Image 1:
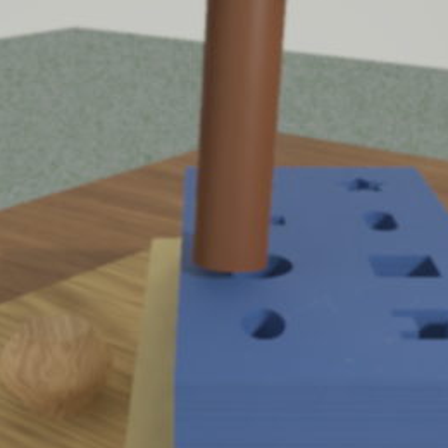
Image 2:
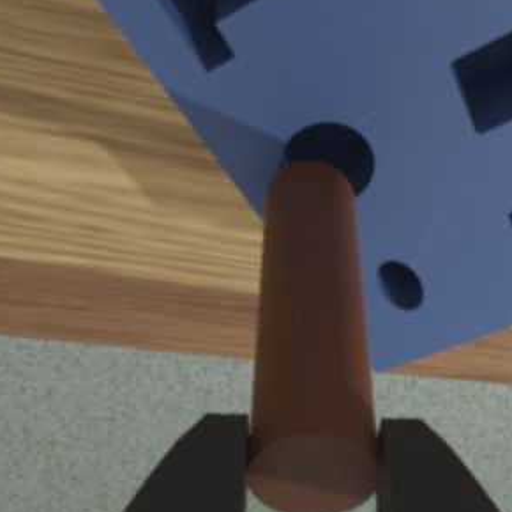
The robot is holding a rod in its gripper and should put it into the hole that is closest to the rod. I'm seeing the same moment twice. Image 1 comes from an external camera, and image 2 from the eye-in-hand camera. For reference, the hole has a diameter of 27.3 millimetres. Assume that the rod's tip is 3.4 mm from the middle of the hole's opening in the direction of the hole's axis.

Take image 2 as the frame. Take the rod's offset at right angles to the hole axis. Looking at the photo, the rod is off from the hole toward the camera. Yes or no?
No
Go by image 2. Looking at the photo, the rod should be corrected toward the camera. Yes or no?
Yes
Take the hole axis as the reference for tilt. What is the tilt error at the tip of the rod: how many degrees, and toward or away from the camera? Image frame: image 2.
6° away from the camera
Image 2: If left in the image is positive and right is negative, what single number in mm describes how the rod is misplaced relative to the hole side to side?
+5.3 mm
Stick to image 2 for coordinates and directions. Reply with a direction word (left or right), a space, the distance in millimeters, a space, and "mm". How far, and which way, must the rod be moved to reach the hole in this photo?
right 5.3 mm
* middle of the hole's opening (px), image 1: [255, 265]
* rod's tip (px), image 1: [229, 262]
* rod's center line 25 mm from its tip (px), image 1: [234, 192]
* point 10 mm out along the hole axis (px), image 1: [255, 238]
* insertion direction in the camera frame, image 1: [0.00, 0.93, 0.36]
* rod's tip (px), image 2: [310, 202]
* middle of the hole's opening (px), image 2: [327, 166]
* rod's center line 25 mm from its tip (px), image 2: [310, 251]
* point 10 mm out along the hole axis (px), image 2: [328, 187]
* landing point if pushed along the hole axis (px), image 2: [310, 195]
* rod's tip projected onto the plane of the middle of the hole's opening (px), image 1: [229, 271]
